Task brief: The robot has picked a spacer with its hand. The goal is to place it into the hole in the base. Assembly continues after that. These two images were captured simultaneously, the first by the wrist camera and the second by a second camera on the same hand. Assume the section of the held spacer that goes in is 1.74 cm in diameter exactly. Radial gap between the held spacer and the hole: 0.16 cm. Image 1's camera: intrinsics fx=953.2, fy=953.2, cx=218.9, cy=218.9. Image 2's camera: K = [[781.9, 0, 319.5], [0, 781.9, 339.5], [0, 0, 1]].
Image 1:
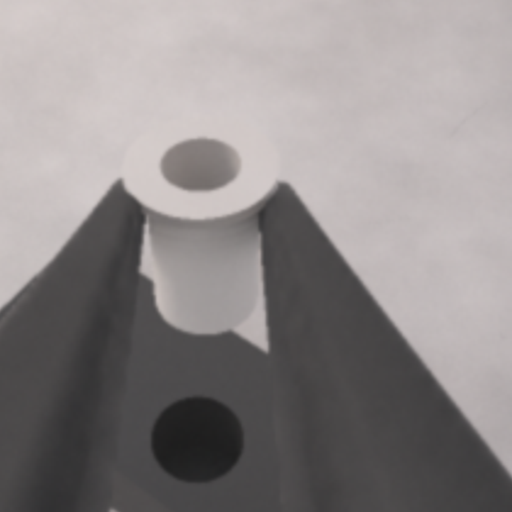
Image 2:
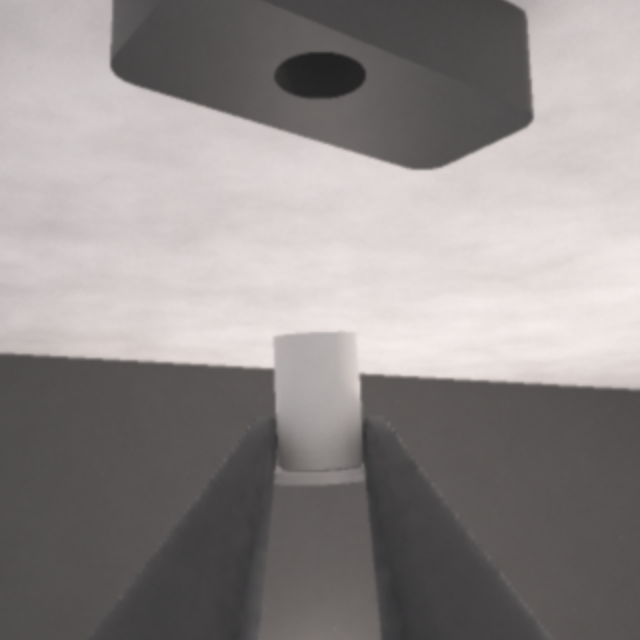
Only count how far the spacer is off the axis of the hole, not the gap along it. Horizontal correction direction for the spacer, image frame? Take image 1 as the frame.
left
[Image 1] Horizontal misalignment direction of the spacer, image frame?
right
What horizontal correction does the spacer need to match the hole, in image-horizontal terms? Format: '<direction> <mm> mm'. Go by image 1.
left 2 mm
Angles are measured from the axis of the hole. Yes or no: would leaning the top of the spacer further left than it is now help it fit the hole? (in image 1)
no
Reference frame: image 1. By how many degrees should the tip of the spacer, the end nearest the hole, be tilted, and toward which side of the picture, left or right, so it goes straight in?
2° to the left
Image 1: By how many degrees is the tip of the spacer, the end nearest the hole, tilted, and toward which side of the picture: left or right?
2° to the right
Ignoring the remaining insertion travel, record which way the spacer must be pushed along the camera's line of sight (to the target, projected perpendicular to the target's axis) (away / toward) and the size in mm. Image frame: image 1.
Away, 1 mm
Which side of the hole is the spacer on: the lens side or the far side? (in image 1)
the lens side
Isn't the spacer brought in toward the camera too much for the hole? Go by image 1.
Yes
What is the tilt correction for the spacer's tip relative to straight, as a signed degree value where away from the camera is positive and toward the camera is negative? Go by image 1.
+8°
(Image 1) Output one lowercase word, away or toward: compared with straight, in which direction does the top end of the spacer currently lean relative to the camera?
away
